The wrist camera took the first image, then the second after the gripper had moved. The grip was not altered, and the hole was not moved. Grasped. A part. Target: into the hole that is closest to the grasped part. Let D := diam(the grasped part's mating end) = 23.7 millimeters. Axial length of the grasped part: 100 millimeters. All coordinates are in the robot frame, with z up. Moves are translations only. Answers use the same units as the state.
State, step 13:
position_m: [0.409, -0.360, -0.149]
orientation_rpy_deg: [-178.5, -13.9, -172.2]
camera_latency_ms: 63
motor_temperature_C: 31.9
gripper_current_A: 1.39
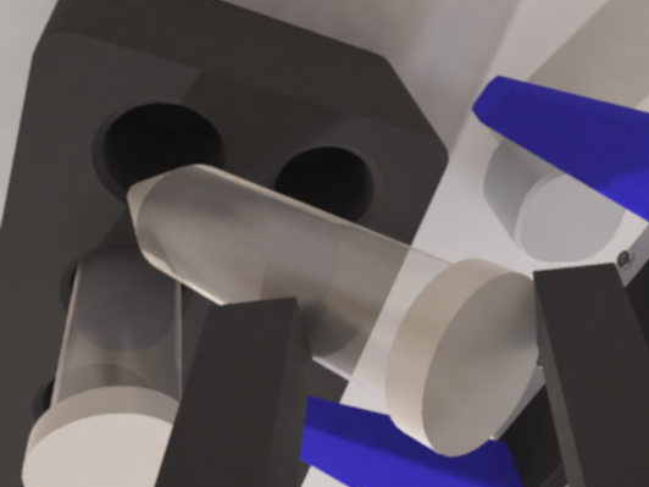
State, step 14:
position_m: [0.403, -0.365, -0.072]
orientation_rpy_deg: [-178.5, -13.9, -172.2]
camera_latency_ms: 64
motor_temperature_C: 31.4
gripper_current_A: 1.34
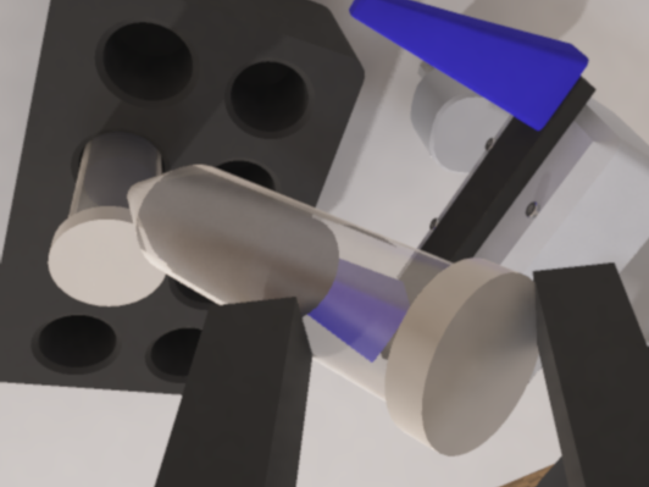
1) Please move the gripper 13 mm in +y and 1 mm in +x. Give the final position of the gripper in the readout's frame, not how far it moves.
[0.404, -0.352, -0.072]
